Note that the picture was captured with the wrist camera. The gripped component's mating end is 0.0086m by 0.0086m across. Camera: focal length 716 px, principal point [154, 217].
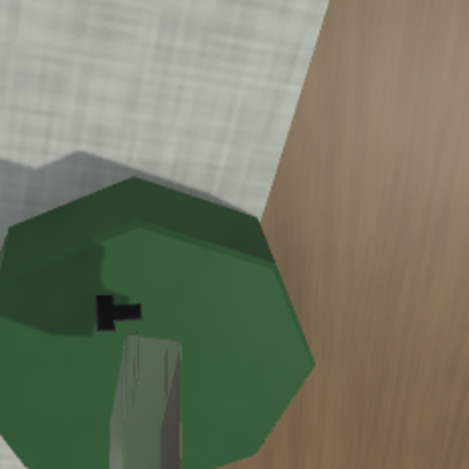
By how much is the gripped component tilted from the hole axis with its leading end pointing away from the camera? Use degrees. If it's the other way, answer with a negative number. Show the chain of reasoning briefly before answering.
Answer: Leading end at [144, 348]
20 mm back along its center line: [143, 424]
If it were straight, that would be at [151, 421]
The difference has a component of 1.8 px further from the camera
At about 4.02 px/mm, that's 1.8 / 4.02 = 0.4 mm
Its tail end leans asin(0.4 / 20) = 1° that way, so its leading end points nearer to the camera
So: -1
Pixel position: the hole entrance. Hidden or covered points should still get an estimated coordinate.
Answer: [119, 312]
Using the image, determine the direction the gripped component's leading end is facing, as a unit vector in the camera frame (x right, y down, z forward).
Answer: [0.00, -0.53, 0.85]
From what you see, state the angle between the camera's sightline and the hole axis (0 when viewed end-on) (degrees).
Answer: 38 degrees
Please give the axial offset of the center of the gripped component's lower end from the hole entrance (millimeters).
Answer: 11.1 mm
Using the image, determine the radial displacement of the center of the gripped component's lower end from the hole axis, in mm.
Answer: 4.9 mm
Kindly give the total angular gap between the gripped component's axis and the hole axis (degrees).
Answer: 4 degrees
